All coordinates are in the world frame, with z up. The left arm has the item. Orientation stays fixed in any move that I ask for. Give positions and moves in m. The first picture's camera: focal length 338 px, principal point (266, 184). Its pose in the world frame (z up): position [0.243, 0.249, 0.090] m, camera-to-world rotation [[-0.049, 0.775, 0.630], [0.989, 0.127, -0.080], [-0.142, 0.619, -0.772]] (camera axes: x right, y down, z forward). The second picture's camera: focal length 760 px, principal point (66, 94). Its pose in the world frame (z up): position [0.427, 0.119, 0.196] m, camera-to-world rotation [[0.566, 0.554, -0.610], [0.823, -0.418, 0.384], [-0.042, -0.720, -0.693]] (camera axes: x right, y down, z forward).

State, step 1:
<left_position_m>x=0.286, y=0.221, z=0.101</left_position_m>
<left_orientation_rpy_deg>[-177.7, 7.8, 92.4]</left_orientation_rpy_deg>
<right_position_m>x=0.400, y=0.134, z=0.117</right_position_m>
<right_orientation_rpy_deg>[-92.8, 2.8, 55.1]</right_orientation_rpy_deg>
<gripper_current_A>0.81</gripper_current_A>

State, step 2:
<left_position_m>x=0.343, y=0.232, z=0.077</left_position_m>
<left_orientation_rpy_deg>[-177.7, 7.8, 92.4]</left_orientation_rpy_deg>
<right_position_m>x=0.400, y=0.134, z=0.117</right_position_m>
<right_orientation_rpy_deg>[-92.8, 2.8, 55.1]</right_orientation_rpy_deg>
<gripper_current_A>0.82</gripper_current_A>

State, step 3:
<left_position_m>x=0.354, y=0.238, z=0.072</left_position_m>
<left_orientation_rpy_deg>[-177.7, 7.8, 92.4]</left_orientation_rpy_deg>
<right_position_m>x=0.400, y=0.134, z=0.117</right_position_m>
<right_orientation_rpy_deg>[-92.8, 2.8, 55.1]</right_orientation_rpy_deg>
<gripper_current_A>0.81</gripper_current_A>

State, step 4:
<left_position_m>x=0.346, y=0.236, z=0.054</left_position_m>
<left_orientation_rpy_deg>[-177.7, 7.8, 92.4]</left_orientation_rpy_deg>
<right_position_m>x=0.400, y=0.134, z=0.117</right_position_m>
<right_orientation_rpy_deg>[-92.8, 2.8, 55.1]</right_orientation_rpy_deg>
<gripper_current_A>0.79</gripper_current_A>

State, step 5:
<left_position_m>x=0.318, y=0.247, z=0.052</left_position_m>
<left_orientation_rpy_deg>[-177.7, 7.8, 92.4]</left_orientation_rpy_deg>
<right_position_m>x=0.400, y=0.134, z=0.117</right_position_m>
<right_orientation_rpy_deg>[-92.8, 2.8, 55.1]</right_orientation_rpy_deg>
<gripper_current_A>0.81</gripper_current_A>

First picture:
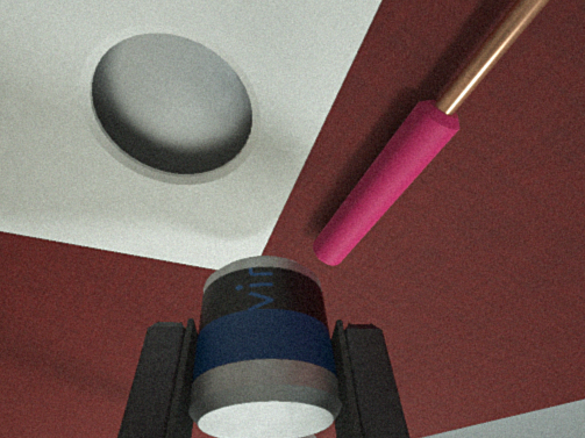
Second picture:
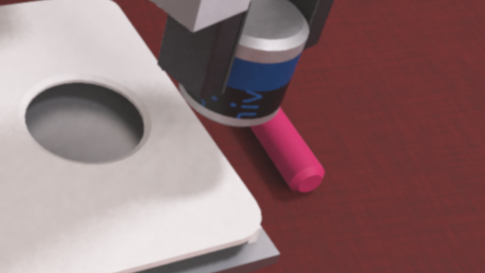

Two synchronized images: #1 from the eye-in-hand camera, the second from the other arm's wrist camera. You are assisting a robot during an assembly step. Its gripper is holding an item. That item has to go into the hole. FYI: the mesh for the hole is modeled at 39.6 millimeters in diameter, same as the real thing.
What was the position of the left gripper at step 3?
x=0.354, y=0.238, z=0.072
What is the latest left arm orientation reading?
[-177.7, 7.8, 92.4]
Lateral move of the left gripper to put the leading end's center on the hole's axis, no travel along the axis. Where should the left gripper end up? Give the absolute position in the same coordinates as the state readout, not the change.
x=0.284, y=0.223, z=0.056
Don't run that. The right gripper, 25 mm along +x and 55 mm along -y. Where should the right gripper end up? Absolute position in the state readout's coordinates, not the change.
x=0.425, y=0.079, z=0.117
